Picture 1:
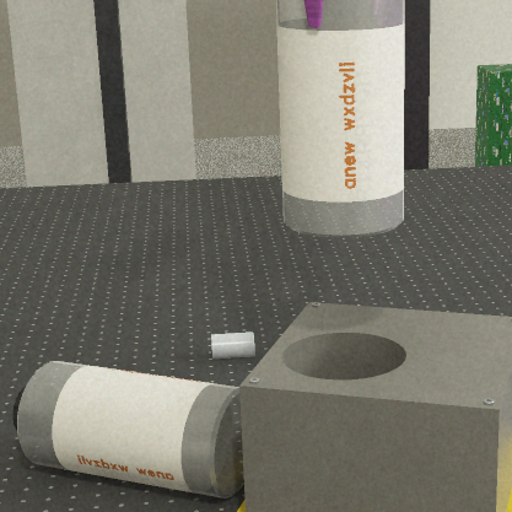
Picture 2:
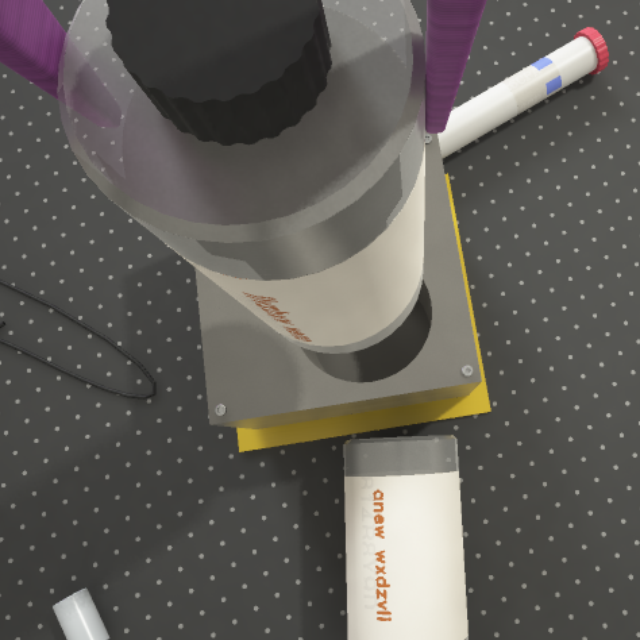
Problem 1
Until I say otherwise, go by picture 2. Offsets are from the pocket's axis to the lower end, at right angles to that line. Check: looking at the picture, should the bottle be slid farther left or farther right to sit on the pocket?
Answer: Farther right
